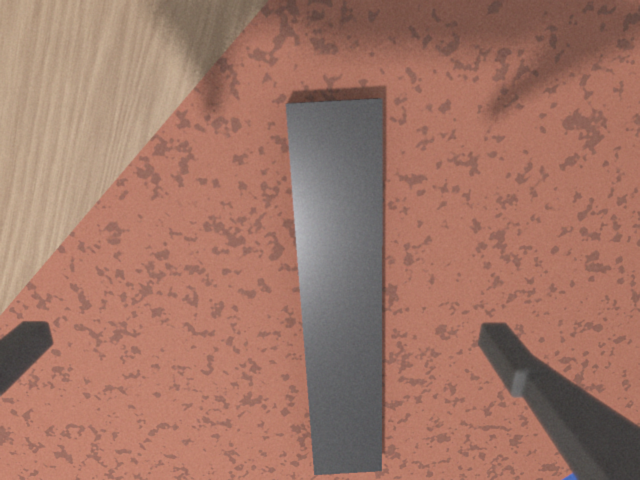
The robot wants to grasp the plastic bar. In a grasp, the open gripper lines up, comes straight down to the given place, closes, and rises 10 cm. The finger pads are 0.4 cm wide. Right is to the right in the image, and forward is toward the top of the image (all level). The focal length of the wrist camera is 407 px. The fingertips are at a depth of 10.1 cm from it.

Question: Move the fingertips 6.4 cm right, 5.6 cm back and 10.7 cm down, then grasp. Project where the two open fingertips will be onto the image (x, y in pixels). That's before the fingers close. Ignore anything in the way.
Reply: (313, 310) and (505, 310)

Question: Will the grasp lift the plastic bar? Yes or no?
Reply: No
